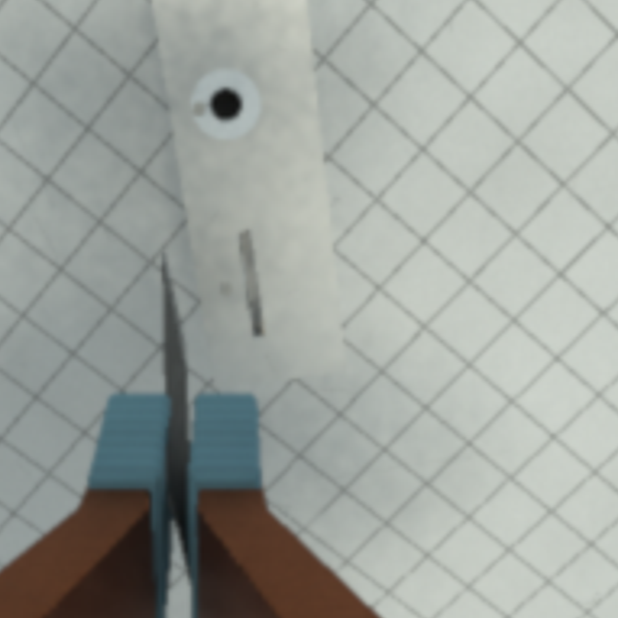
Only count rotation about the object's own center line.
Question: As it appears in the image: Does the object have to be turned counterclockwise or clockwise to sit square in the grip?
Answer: Clockwise
